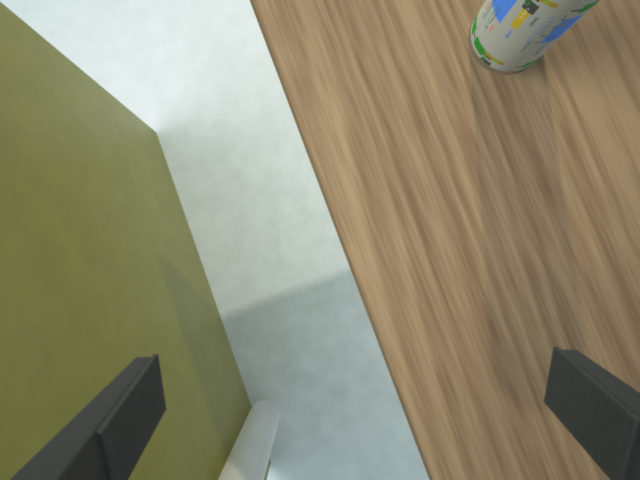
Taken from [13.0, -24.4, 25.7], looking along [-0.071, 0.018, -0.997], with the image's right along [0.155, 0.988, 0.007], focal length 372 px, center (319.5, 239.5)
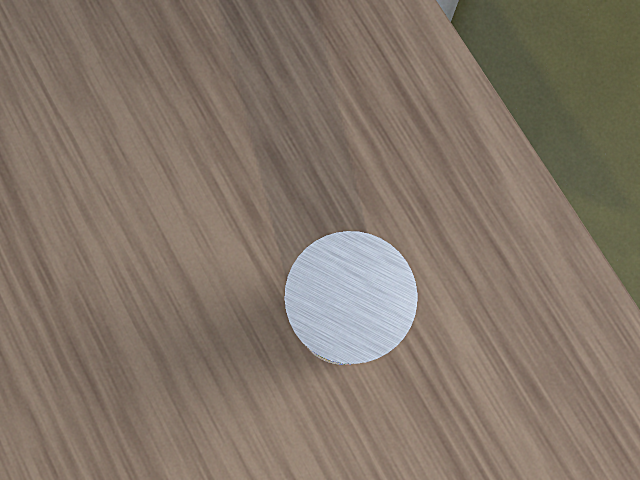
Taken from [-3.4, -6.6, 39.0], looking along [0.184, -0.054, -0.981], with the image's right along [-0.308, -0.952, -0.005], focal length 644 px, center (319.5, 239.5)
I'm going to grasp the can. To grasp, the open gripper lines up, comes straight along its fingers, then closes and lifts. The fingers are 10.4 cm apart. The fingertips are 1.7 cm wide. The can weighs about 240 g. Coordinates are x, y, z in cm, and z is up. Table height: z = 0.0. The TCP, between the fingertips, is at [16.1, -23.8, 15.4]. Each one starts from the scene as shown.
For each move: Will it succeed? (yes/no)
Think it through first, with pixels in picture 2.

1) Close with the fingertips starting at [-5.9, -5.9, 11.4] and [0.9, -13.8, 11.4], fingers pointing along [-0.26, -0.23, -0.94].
Open fingertips: [326, 430] and [447, 220]
Their height above the table: 11.4 cm
Way in: clear.
The fingers overlap it by 2.5 cm from their tips.
Width at the pads: 5.2 cm
Once gripped, the pads press on it about 5° from head-on.
Weight: about 240 g
Center of mass: [345, 310]
The pads can hold that.
Answer: yes

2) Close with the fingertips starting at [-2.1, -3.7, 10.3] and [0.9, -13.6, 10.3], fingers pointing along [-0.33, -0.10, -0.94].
Open fingertips: [250, 358] and [440, 226]
Their height above the table: 10.3 cm
Way in: clear.
The fingers overlap it by 3.6 cm from their tips.
Width at the pads: 5.2 cm
Once gripped, the pads press on it head-on.
Weight: about 240 g
Center of mass: [345, 310]
The pads can hold that.
Answer: yes

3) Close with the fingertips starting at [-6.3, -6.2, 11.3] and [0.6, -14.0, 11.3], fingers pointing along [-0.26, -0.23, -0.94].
Open fingertips: [335, 437] and [455, 226]
Their height above the table: 11.3 cm
Way in: clear.
The fingers overlap it by 2.6 cm from their tips.
Width at the pads: 5.0 cm
Once gripped, the pads press on it about 15° from head-on.
Weight: about 240 g
Center of mass: [345, 310]
The pads can hold that.
Answer: yes
